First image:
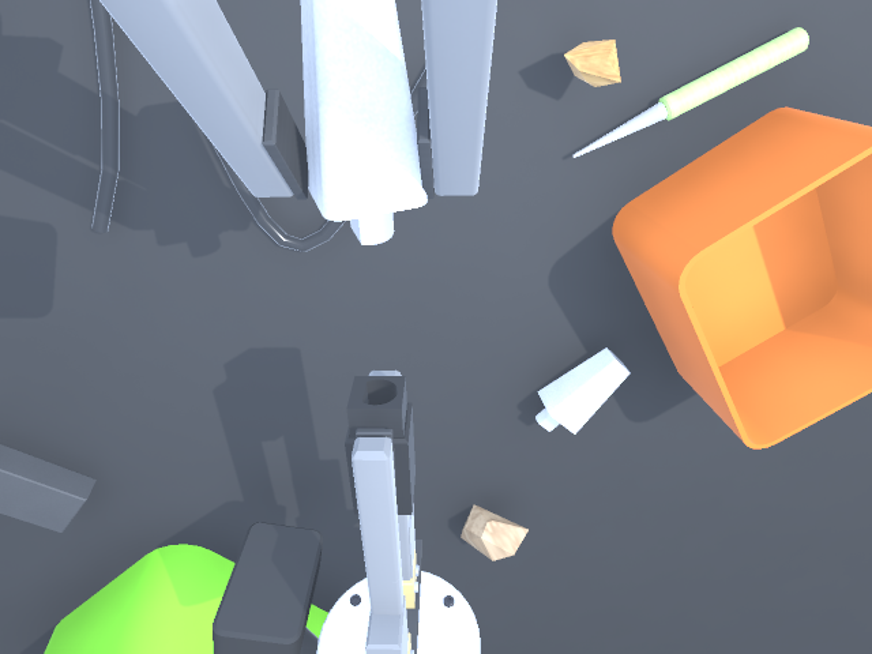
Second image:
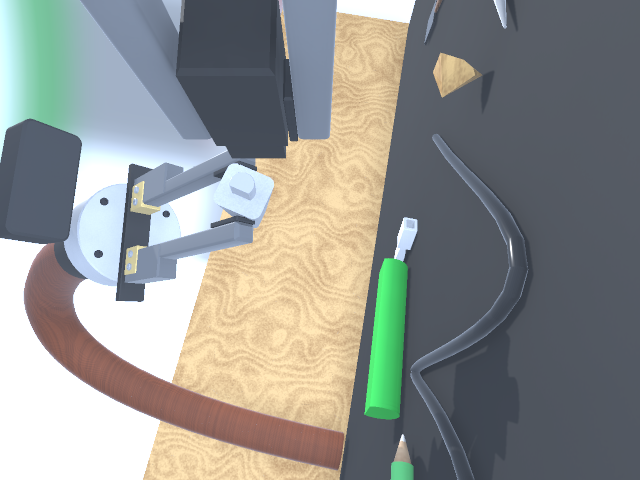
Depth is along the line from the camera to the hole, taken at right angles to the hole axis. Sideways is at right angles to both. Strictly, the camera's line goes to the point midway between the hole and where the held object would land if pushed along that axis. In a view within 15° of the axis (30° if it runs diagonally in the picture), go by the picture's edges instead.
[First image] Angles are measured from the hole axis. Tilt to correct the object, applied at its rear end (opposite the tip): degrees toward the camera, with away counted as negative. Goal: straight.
-5.2°
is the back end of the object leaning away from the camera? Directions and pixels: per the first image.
no
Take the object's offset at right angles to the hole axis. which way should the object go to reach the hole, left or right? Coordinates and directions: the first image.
left
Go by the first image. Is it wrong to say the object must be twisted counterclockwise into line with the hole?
Yes
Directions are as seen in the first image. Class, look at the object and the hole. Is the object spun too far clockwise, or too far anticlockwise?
anticlockwise
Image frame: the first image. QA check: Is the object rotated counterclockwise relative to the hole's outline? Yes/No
Yes
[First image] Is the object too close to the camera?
Yes.
